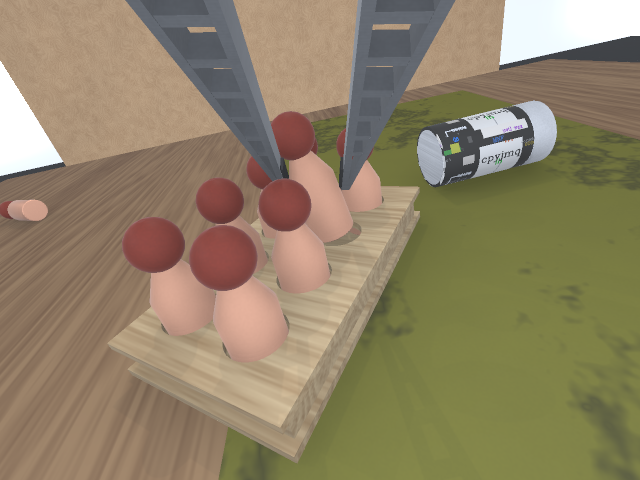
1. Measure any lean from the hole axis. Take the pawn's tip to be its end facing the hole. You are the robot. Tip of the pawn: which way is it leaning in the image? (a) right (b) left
a
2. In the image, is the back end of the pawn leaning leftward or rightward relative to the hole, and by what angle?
Leftward, 11°
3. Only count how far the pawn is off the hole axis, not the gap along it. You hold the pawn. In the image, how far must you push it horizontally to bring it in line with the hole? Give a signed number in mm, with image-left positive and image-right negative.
-1.7 mm
